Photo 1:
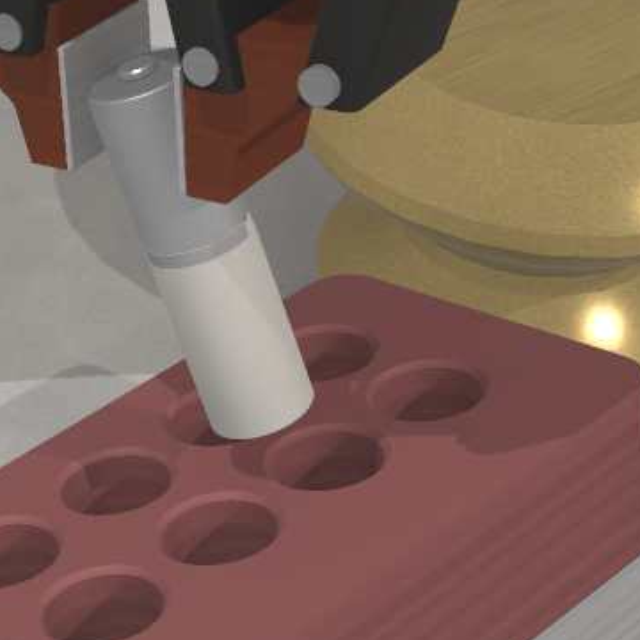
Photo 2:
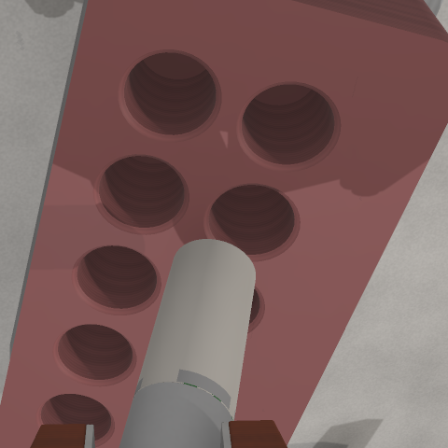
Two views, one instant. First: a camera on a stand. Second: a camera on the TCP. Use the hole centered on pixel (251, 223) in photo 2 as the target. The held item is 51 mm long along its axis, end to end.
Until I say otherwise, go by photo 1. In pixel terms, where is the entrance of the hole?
(326, 455)

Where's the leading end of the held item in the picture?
(262, 410)

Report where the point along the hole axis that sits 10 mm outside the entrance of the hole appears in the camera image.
(317, 391)

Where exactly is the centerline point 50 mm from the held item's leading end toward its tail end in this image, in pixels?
(139, 73)

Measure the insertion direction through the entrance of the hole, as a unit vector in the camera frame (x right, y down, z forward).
[0.17, 0.87, 0.47]

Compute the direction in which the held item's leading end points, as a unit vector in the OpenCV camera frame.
[0.33, 0.83, 0.44]

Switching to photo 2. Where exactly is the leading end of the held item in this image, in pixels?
(214, 269)

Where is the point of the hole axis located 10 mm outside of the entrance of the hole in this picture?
(253, 260)

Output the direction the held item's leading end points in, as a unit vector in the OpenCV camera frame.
[0.22, -0.51, 0.83]

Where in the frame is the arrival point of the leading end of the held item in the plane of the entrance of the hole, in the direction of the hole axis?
(214, 239)

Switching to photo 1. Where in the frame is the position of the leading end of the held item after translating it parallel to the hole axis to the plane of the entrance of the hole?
(271, 461)

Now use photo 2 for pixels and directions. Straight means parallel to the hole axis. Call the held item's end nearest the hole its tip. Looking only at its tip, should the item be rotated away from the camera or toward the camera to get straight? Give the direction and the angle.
Away from the camera, 4.7°

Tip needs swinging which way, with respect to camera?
Away from the camera.

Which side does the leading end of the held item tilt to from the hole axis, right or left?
right

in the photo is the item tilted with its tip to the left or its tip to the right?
right

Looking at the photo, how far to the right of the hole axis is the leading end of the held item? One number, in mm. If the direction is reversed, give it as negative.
-6.6

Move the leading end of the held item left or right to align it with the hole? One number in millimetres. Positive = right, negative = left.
6.6

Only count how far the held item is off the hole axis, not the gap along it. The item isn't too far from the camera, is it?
Yes, it is.

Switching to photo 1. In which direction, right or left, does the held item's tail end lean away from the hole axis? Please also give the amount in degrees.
left, 9.7°

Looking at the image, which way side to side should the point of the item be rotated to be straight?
Left
